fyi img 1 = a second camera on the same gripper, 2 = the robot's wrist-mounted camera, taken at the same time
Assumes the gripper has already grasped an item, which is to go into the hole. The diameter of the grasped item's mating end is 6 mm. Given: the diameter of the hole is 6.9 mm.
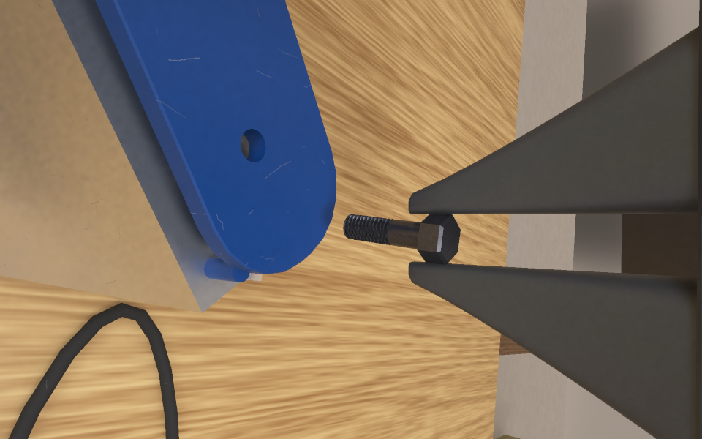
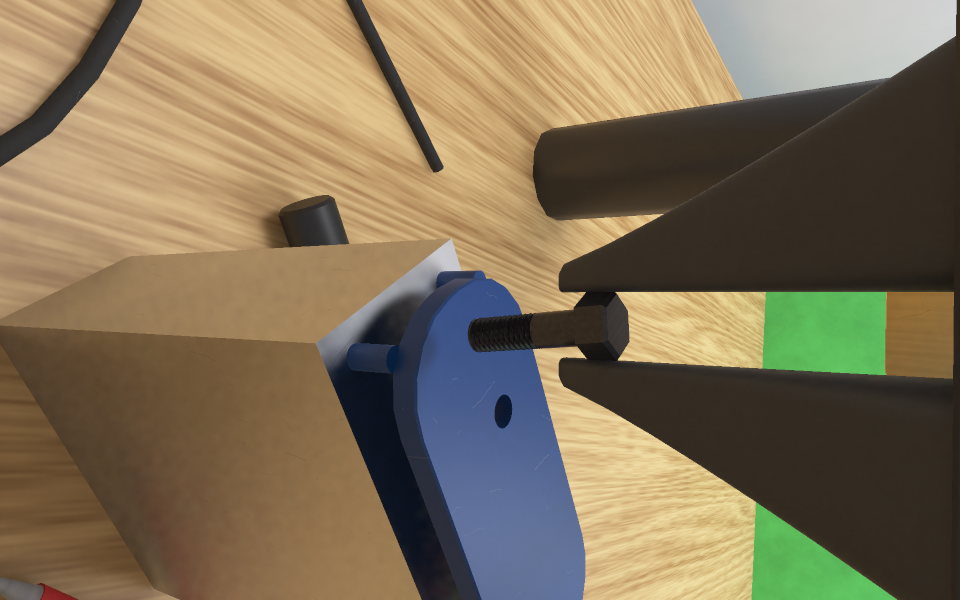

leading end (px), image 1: [350, 226]
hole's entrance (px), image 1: [253, 145]
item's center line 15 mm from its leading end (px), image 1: [405, 234]
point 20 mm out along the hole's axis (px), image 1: [328, 136]
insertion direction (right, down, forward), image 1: [-0.81, -0.01, 0.59]
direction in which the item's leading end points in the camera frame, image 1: [-0.80, -0.10, 0.58]
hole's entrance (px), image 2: [503, 411]
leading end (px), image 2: [476, 335]
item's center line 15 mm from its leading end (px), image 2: [555, 329]
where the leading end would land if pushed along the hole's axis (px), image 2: [437, 333]
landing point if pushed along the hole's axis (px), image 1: [322, 225]
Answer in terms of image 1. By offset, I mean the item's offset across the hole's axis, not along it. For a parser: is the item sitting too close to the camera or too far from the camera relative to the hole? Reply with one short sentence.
It is too far from the camera.
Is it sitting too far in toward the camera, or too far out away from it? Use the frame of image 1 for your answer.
Too far out away from it
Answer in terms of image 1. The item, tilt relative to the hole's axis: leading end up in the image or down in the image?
up
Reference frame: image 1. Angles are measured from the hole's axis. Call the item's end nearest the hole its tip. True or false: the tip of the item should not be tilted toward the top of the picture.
True
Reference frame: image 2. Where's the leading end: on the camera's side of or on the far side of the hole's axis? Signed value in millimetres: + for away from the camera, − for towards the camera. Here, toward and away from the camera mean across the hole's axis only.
-24
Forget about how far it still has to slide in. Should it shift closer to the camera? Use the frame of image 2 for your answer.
No
